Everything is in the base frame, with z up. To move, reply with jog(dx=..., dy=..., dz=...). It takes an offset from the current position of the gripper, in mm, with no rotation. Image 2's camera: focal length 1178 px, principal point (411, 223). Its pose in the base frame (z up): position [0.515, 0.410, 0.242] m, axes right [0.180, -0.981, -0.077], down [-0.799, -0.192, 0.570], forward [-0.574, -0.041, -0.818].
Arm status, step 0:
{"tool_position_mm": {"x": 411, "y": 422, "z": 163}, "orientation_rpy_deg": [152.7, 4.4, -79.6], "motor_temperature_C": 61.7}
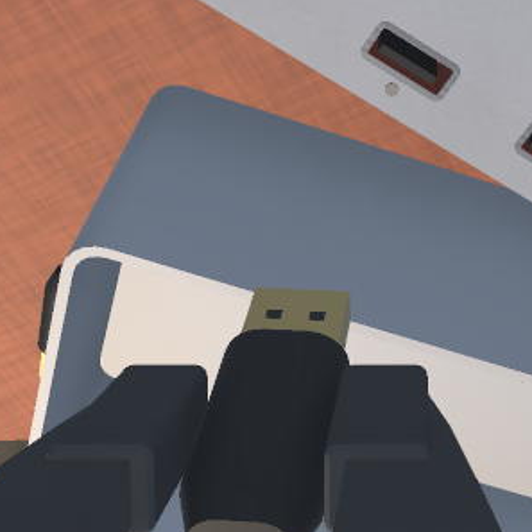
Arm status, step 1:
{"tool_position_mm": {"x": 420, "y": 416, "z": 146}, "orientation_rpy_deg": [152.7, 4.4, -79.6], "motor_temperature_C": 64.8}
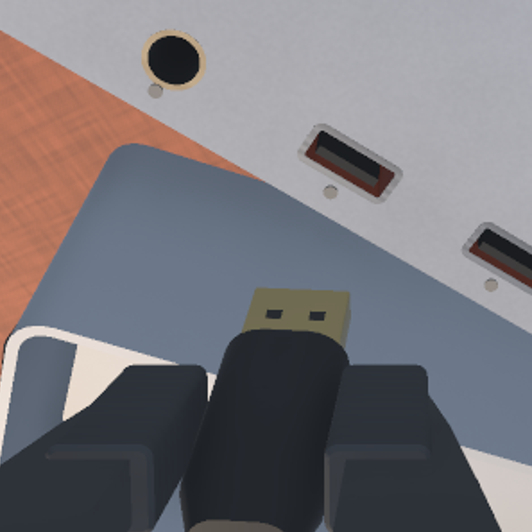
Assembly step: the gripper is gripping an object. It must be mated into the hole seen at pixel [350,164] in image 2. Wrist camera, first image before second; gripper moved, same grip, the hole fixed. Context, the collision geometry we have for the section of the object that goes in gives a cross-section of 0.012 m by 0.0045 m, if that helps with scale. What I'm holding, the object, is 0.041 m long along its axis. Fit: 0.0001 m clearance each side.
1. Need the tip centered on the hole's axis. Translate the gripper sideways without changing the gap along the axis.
jog(dx=10, dy=-3, dz=-1)
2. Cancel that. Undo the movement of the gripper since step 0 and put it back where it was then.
jog(dx=-9, dy=6, dz=17)
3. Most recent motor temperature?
64.8 C
